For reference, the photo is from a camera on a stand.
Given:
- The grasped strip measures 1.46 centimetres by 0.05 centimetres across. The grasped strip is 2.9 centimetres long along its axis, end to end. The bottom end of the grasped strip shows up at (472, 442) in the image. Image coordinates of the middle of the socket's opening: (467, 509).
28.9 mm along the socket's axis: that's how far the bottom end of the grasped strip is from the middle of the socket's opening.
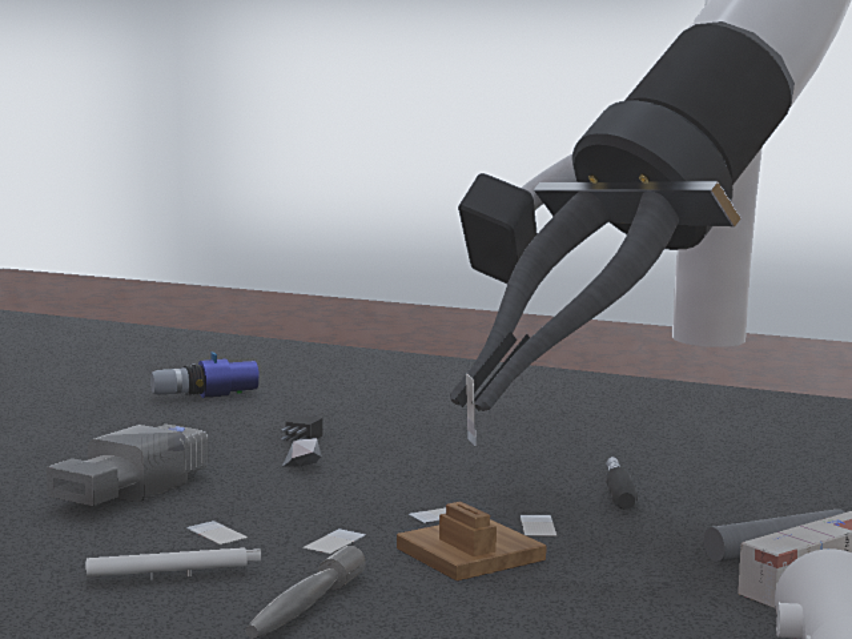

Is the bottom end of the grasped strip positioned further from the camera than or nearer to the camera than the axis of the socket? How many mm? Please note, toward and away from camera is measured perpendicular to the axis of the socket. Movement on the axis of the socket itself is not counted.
2.5 mm further

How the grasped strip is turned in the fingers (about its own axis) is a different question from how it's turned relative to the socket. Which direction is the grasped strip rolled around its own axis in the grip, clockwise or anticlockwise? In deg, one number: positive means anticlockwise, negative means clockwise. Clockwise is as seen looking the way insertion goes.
-24

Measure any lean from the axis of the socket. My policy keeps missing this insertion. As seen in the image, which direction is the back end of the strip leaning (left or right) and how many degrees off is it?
Left, 3 degrees

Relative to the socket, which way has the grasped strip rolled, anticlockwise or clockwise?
clockwise
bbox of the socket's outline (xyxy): [455, 503, 480, 514]
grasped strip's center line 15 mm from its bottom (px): (470, 408)
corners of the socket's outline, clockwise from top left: (455, 504), (458, 503), (480, 513), (477, 514)
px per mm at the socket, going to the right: 2.3
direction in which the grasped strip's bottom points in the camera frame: [0.04, 0.99, 0.13]
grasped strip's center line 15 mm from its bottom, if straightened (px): (472, 408)
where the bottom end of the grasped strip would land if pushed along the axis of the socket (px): (470, 507)
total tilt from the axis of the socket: 4 degrees
